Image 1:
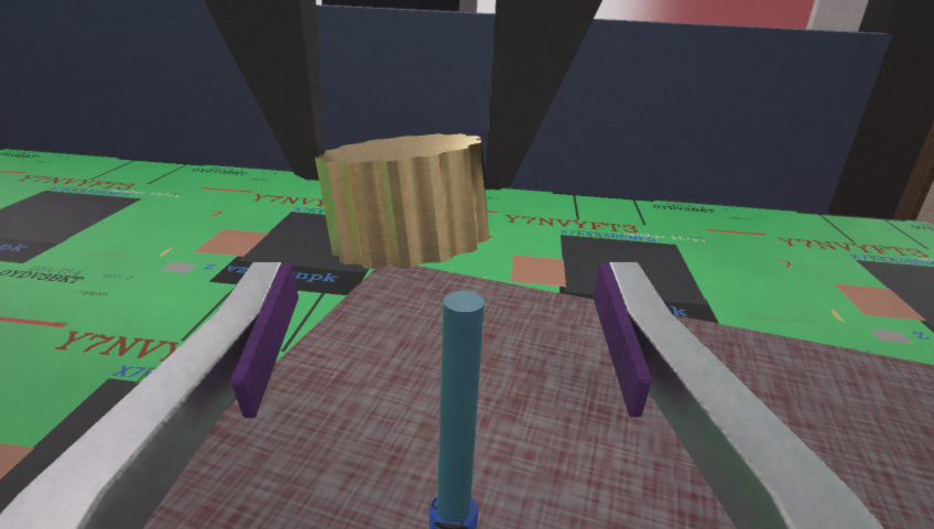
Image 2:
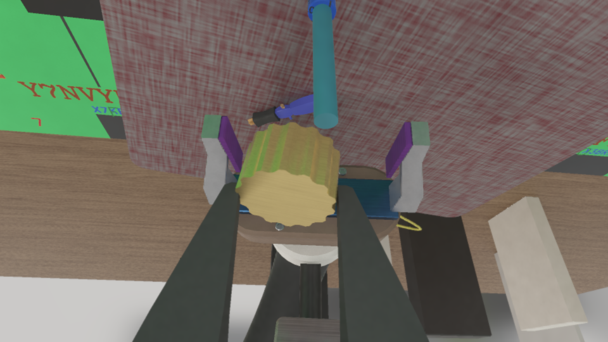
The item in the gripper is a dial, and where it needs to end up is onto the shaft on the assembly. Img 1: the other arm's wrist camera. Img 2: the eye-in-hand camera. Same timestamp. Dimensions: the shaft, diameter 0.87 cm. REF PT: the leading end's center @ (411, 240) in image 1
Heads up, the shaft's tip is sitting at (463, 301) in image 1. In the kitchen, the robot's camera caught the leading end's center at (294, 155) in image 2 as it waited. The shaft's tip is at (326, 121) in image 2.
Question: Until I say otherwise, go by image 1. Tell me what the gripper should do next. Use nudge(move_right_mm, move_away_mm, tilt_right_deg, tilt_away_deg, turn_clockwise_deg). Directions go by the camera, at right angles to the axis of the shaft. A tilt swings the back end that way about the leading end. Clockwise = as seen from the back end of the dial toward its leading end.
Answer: nudge(10.8, 0.9, 7, -7, 0)
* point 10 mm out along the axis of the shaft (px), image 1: (466, 258)
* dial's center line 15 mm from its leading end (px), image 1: (401, 164)
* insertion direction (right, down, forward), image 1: [-0.04, 0.89, 0.45]
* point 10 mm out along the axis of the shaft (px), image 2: (326, 144)
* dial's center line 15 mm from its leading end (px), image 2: (287, 192)
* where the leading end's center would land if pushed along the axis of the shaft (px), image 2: (295, 123)
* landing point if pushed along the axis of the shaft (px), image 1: (411, 302)

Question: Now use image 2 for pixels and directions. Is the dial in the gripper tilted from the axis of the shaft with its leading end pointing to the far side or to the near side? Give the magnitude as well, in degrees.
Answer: far side, 6.8 deg
